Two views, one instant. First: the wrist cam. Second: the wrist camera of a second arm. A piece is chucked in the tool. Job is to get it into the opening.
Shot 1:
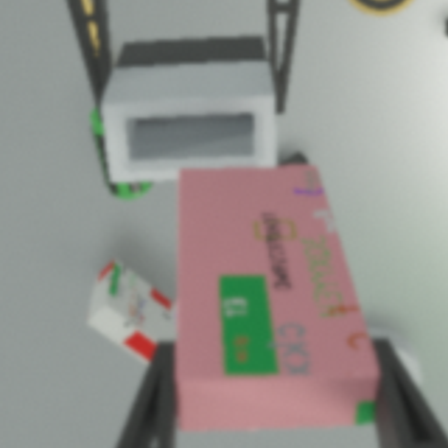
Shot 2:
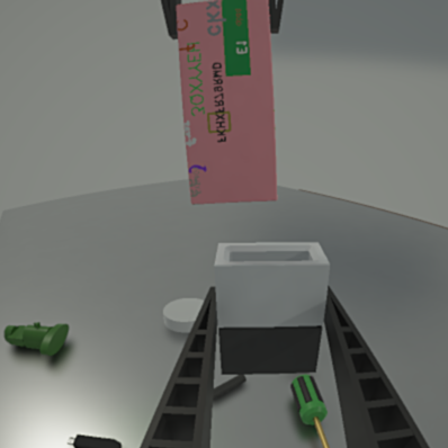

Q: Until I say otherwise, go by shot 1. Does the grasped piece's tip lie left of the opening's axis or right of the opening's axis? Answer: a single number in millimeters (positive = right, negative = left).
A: 14
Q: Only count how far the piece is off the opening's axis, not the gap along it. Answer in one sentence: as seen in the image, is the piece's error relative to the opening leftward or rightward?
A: Its error is rightward.
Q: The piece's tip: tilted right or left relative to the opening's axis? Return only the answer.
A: left
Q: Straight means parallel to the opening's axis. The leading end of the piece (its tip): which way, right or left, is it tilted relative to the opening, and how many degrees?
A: Left, 2°
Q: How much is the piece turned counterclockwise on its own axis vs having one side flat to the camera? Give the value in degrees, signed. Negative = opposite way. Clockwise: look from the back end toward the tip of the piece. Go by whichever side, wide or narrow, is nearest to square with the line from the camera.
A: -8
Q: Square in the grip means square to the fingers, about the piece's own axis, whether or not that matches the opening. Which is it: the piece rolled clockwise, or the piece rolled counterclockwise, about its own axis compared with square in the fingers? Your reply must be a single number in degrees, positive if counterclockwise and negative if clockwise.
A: 0
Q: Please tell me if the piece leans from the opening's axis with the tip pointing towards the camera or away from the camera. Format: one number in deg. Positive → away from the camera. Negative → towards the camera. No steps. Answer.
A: 0
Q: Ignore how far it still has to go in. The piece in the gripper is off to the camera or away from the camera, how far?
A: Away from the camera, 3 mm.
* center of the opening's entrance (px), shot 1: [190, 140]
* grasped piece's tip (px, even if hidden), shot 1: [248, 187]
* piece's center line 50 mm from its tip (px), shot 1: [265, 311]
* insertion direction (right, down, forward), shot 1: [0.05, -0.57, 0.82]
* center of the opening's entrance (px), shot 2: [270, 252]
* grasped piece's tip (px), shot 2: [234, 199]
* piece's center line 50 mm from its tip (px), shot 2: [226, 68]
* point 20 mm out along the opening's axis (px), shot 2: [271, 203]
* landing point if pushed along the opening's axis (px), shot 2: [235, 249]
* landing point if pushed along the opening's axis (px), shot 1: [245, 150]
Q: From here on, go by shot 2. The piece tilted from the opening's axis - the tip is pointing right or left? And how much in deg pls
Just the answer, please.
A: right, 2 degrees
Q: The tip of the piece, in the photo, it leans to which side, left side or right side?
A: right
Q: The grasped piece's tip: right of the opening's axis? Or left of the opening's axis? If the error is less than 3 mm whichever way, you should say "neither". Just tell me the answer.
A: left
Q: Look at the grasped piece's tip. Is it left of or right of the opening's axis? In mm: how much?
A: left, 14 mm
